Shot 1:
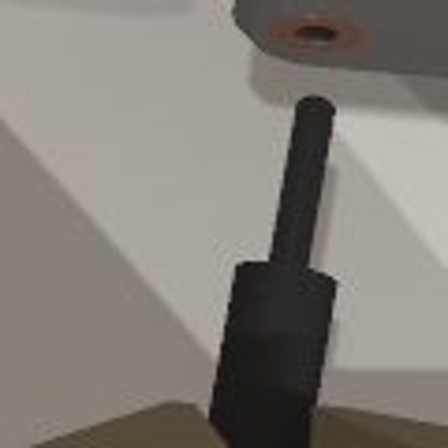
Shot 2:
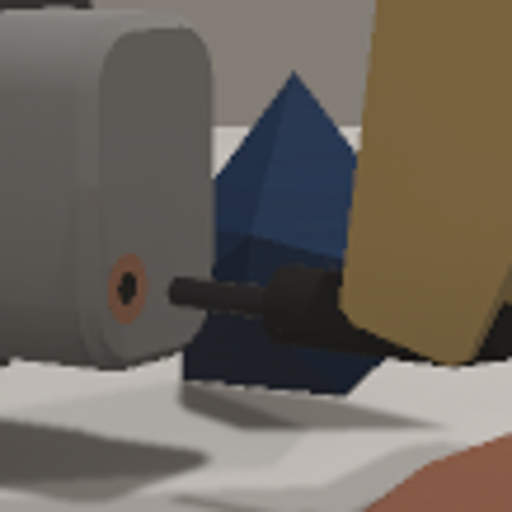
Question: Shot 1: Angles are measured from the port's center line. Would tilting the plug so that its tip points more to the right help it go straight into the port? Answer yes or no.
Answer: no
